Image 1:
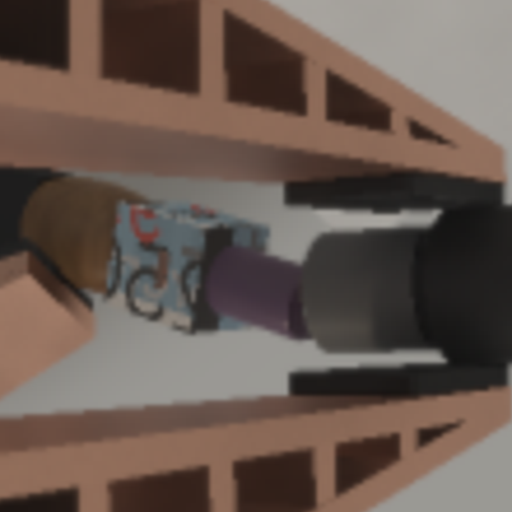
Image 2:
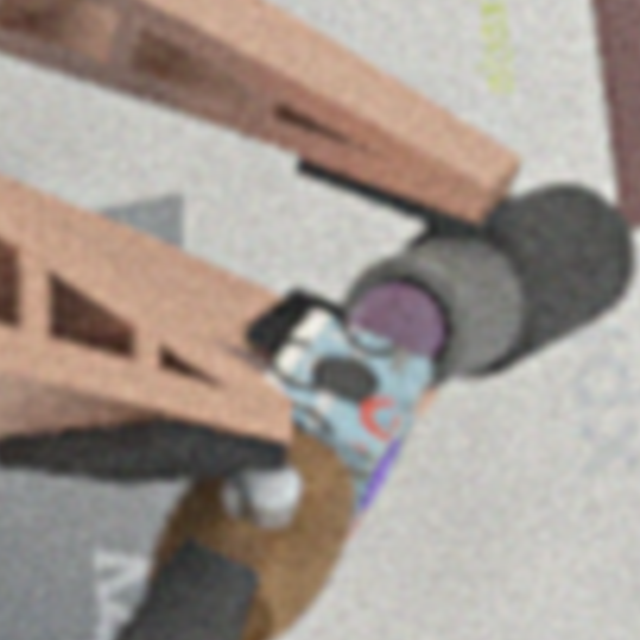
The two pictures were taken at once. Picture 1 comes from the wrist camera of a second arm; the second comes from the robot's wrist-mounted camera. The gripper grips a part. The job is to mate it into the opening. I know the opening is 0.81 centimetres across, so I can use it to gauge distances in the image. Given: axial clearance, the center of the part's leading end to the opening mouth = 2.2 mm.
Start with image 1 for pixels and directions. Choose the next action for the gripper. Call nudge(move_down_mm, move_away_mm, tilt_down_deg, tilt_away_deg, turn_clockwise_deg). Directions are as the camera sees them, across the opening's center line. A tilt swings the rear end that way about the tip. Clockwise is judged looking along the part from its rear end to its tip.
nudge(-1.2, -0.5, 17, -10, 0)
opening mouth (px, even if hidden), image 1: x=327, y=293
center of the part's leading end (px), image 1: x=310, y=306
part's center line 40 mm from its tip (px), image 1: x=53, y=220
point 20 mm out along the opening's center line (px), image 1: x=162, y=301
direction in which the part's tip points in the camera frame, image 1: [0.81, 0.26, -0.54]
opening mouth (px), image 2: x=403, y=326
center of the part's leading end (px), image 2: x=402, y=320
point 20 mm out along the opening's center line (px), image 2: x=297, y=374
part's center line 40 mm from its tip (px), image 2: x=209, y=604
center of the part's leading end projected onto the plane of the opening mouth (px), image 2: x=413, y=316
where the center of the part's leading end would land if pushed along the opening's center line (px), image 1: x=329, y=305
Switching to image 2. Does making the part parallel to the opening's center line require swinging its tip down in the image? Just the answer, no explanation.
yes
